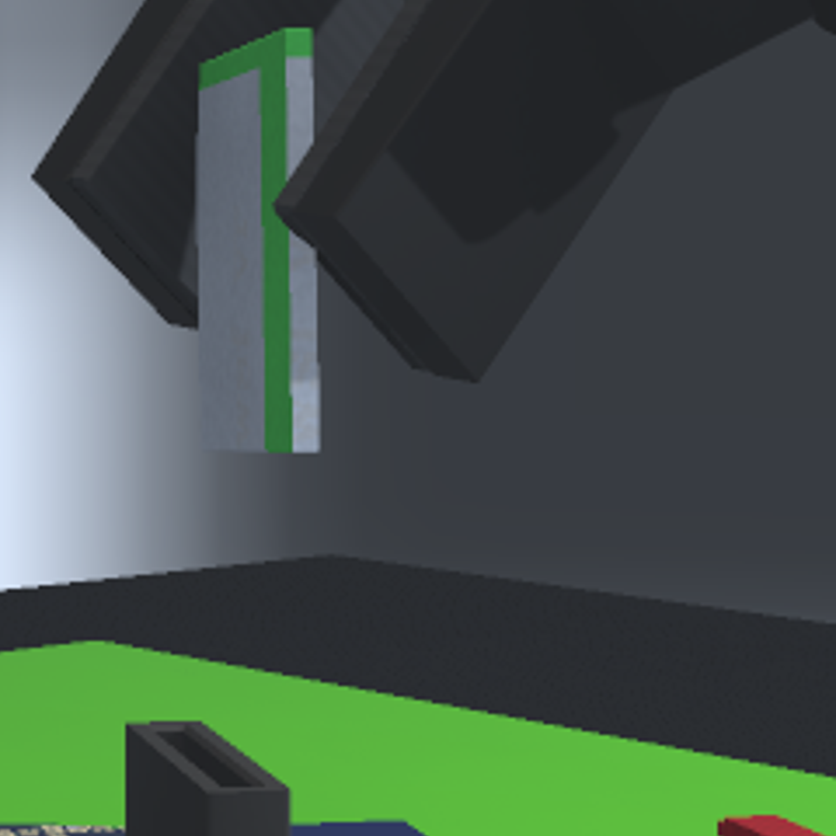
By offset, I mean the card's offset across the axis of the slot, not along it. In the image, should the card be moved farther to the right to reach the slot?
No
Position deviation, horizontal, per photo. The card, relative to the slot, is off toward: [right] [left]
Right
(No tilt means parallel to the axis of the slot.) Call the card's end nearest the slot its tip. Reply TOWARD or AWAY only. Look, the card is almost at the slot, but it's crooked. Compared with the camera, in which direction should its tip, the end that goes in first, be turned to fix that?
AWAY
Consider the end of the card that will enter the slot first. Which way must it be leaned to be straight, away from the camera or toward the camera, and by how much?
Away from the camera, 4.4°
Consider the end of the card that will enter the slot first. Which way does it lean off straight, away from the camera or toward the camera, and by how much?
Toward the camera, 4.4°
